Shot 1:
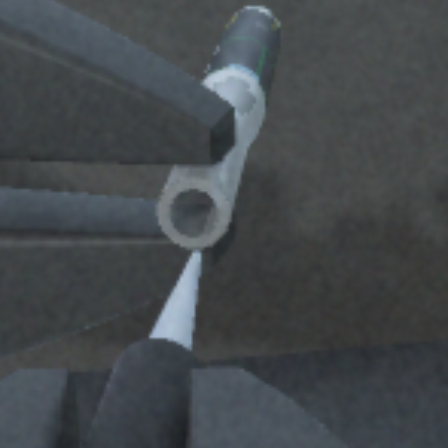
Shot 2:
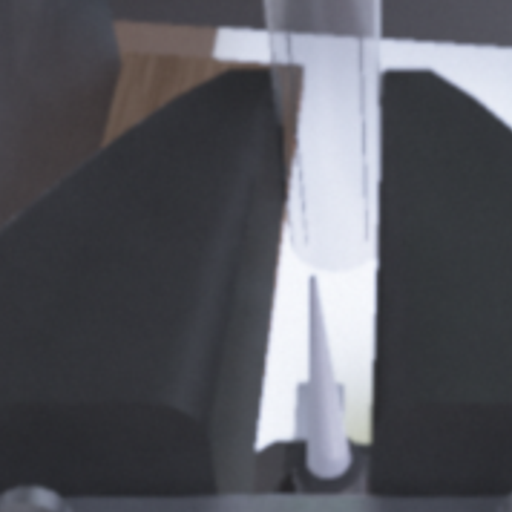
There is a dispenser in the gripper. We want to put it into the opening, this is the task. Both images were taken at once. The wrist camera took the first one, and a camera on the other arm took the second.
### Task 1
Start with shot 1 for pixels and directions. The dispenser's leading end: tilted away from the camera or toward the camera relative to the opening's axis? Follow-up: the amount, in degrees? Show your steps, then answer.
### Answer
If it were straight, the dispenser would be seen about 20° from end-on
It's seen about 20° from end-on
Its tail end leans 20 - 20 = 0°
Final answer: 0 degrees
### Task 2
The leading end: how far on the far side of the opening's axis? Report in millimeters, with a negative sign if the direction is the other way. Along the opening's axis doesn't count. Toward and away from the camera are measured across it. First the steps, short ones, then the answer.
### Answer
Shot 1: leading end at x=196, y=255, opening at x=193, y=213
Shot 2: leading end at x=312, y=277, opening at x=336, y=236
Let g be the gap along the axis, d the offset away from shot 1's camera, and s the offset to the right in shot 1
s ≈ 2.4 mm
In shot 1 it looks 5.6 mm out along the axis: 0.31 g + 0.95 d - 0.02 s = 5.6
In shot 2 it looks 5.0 mm out along the axis: 0.67 g + 0.17 d - 0.72 s = 5.0
Solving: g = 9.3 mm, d = 2.9 mm
Final answer: +2.9
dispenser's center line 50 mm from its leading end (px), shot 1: x=152, y=401
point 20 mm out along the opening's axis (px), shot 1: x=178, y=256
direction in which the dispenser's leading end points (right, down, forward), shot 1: [0.08, -0.48, 0.87]
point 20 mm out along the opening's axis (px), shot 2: x=342, y=337
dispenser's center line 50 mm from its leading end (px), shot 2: x=330, y=480
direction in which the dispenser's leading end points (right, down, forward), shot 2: [0.00, -0.70, -0.71]
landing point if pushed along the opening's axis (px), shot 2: x=308, y=228
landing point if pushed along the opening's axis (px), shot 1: x=202, y=235
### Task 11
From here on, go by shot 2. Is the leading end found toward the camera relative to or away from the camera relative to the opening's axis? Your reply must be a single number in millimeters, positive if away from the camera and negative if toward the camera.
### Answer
+1.7
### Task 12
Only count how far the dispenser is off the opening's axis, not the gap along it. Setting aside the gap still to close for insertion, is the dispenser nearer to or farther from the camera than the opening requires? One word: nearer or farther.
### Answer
farther
